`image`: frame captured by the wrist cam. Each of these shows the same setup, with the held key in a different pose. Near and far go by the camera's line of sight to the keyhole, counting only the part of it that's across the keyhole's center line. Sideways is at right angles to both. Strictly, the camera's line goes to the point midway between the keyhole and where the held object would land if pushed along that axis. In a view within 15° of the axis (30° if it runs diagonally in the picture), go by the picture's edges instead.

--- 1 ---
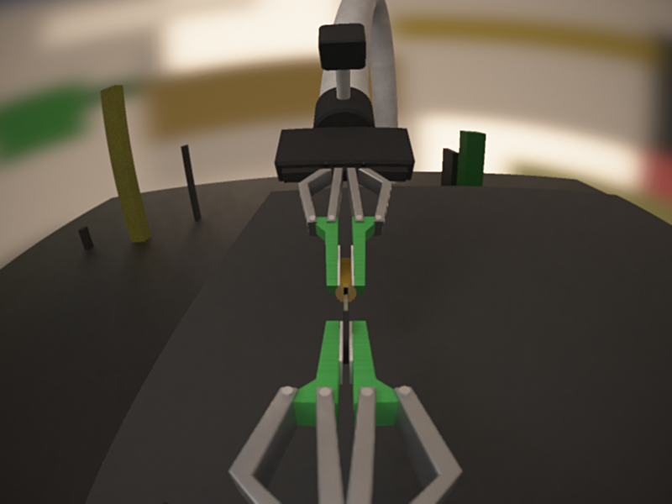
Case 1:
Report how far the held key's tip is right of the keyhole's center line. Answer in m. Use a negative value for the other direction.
0.0000
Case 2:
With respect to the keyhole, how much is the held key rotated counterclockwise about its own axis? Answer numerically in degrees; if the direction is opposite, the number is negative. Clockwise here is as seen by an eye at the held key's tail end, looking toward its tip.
0
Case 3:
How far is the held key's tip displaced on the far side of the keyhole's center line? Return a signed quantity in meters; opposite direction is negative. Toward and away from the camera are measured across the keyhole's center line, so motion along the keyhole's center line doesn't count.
0.0000
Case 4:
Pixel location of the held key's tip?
(345, 296)
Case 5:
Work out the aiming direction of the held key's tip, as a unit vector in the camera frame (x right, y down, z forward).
[0.03, -0.36, 0.93]

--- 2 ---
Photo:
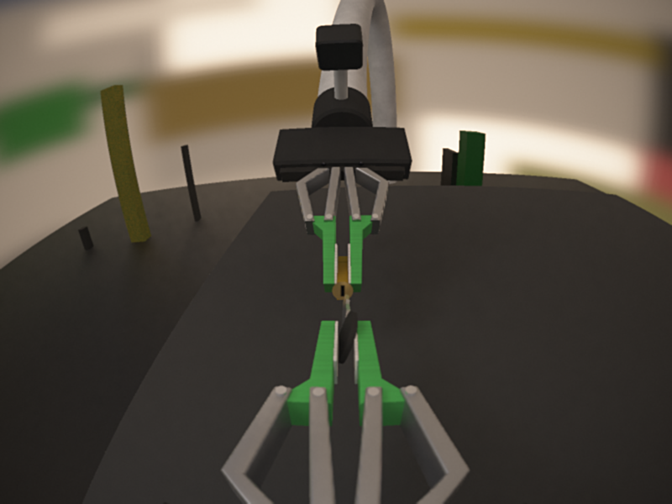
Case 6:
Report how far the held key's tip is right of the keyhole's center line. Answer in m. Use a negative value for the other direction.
0.0026
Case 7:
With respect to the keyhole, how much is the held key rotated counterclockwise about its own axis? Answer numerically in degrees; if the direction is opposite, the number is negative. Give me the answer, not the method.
-19
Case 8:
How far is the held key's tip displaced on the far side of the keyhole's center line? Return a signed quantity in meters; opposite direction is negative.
0.0004
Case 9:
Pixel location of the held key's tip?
(346, 296)
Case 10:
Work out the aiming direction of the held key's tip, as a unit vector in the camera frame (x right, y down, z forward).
[0.03, -0.36, 0.93]

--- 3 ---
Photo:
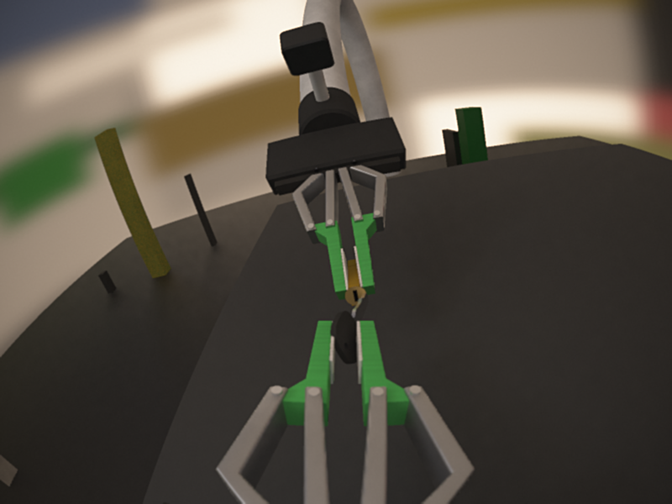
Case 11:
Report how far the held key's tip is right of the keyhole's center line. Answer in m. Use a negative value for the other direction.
0.0065
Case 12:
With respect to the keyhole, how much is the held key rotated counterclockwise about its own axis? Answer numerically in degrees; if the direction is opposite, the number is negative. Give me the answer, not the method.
15
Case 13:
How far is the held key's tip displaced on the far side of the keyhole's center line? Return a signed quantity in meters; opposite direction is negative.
-0.0006
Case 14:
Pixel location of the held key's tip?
(365, 294)
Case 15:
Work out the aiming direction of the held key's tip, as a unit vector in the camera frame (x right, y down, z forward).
[0.29, -0.40, 0.87]

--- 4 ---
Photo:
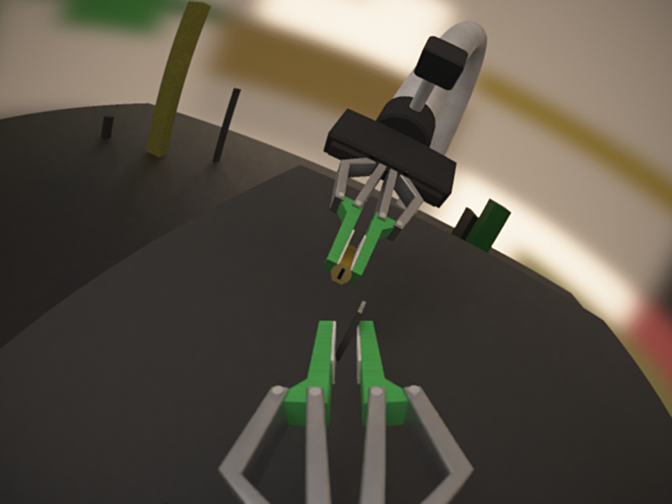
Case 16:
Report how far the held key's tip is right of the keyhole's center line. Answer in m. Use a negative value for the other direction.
0.0195
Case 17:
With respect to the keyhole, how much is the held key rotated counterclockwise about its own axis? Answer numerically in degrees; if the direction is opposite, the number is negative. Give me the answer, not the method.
2
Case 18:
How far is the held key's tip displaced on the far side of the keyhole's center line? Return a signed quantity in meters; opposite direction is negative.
0.0136
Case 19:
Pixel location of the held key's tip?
(363, 302)
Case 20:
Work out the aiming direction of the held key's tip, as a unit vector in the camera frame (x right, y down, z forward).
[0.26, -0.25, 0.93]

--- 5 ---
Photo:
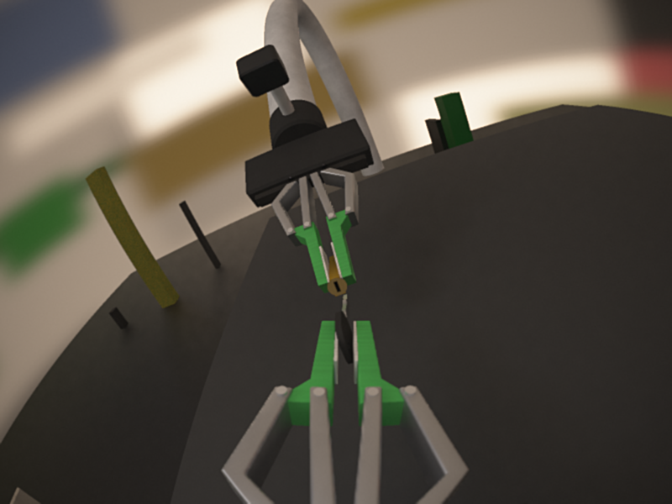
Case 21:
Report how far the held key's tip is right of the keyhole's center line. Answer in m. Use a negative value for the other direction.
0.0056
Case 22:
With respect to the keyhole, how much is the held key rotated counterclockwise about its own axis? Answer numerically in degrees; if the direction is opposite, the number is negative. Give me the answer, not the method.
-1
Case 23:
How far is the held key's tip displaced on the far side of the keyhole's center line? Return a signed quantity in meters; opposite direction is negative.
-0.0016
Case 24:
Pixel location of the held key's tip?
(345, 296)
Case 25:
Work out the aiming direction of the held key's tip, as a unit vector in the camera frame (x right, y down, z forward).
[0.03, -0.36, 0.93]

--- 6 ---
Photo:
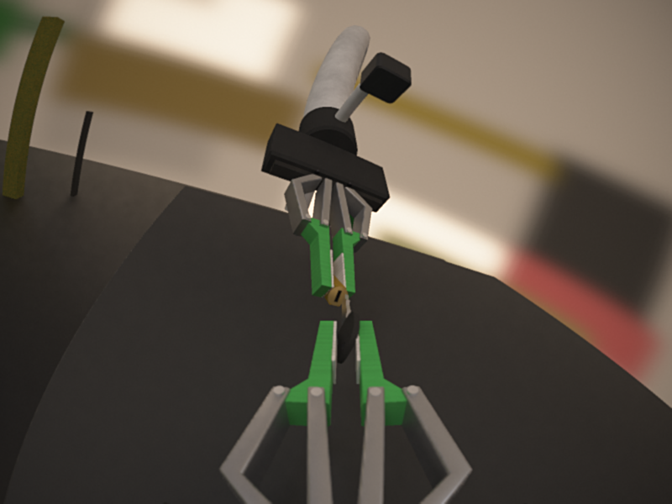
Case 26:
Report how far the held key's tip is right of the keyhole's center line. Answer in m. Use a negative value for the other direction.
0.0042
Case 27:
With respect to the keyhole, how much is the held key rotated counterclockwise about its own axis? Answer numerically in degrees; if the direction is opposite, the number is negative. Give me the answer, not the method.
-1
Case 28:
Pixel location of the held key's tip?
(346, 296)
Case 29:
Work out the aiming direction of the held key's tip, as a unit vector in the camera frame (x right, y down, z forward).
[0.03, -0.36, 0.93]

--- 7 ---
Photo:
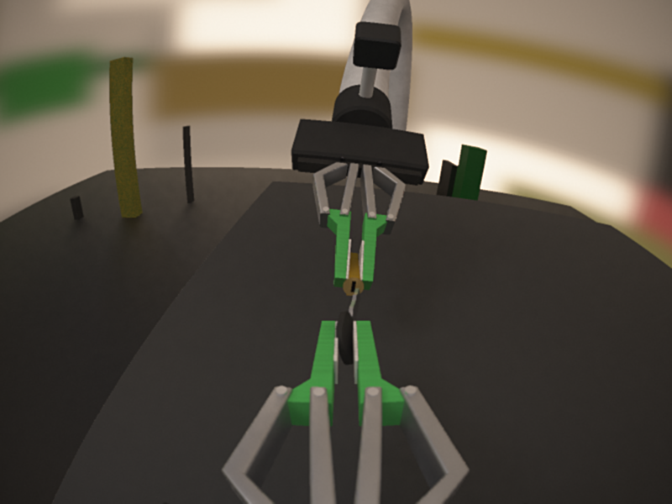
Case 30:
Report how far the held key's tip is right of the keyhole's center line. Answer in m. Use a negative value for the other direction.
0.0027
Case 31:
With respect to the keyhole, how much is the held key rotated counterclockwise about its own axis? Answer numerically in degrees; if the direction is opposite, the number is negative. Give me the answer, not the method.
22
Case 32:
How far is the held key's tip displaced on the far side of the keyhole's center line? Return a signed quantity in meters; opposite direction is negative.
-0.0016
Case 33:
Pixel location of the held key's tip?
(357, 290)
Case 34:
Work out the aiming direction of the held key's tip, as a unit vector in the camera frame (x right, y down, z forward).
[0.18, -0.47, 0.86]

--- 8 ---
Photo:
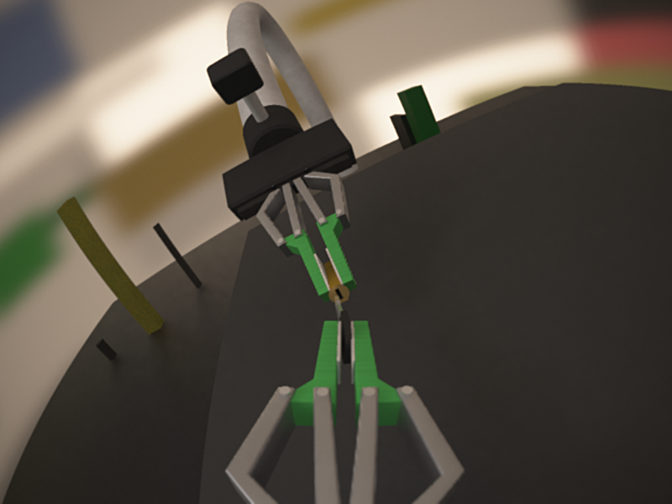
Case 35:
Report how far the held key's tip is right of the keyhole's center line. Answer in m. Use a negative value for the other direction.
-0.0023
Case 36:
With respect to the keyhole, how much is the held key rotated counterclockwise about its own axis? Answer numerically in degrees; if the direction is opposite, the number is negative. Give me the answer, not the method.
-26
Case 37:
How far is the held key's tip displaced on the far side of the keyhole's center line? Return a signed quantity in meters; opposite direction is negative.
-0.0012
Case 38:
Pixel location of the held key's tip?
(336, 297)
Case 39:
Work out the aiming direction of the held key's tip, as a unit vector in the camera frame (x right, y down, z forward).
[-0.10, -0.34, 0.94]
